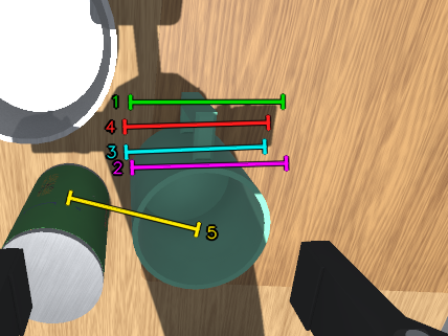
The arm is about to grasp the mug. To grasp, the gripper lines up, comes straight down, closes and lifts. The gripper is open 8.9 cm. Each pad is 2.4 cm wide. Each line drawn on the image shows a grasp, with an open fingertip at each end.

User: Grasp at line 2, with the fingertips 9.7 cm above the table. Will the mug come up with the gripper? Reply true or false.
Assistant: false
